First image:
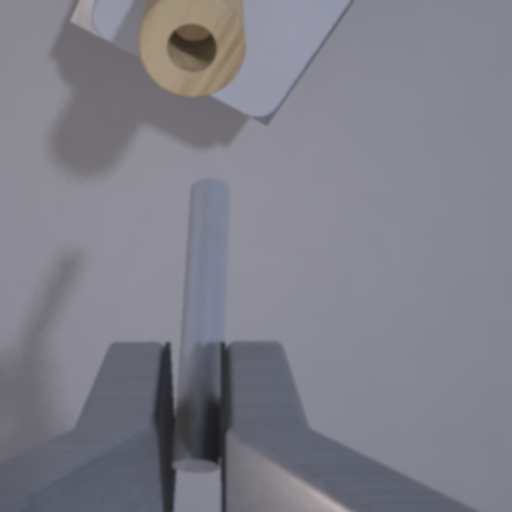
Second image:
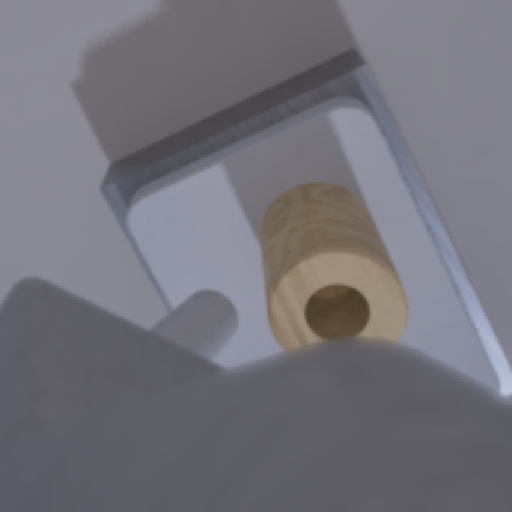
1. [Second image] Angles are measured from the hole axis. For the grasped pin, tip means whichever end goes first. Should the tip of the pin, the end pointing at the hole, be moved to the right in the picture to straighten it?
No
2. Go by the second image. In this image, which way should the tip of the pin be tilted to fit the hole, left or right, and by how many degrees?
Left, 13 degrees
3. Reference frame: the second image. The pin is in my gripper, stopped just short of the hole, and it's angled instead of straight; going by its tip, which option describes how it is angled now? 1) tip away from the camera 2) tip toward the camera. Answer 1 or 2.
1
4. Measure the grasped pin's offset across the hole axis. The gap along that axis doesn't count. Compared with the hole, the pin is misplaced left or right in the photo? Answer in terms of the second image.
Left
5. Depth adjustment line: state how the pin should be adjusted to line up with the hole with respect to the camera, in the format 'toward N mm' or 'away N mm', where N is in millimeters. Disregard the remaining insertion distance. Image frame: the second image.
away 8.4 mm
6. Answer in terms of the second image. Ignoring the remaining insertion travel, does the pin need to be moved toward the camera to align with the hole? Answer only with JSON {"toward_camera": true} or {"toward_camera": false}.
{"toward_camera": false}
